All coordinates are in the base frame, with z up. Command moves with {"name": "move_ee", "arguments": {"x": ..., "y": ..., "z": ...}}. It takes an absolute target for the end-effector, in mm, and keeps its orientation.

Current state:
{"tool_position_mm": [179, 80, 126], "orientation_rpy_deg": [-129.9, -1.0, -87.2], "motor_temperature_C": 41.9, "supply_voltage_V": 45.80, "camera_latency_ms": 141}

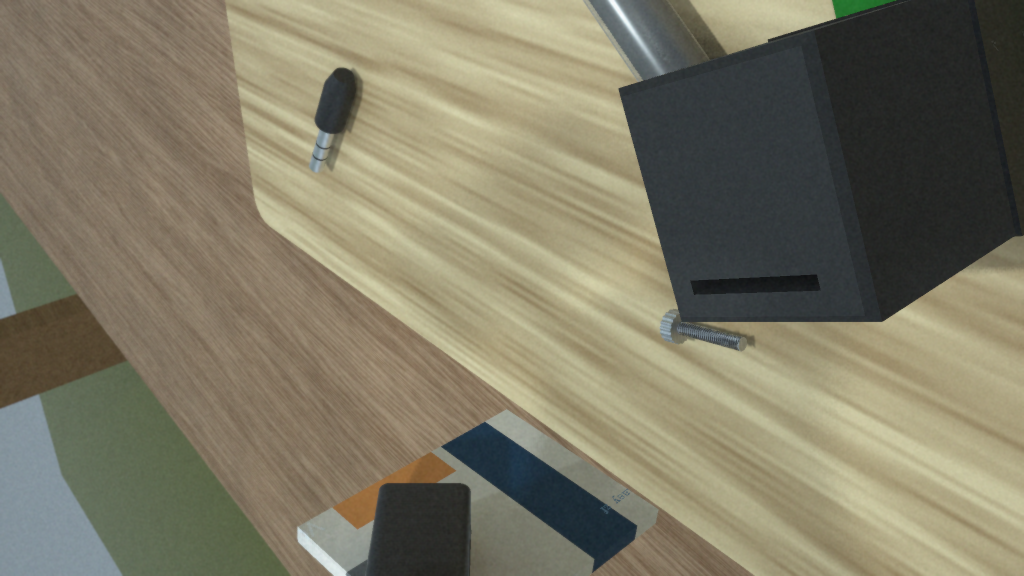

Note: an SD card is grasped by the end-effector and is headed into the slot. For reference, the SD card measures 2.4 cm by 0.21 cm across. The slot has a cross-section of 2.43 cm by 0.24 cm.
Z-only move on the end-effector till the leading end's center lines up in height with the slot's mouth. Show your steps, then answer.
Now at [179, 80, 126]
Move by [0, 0, -45]
x: 179 + 0 = 179
y: 80 + 0 = 80
z: 126 - 45 = 81
Answer: {"name": "move_ee", "arguments": {"x": 179, "y": 80, "z": 81}}
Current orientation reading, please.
[-129.9, -1.0, -87.2]
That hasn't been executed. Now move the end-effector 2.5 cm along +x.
{"name": "move_ee", "arguments": {"x": 204, "y": 80, "z": 126}}
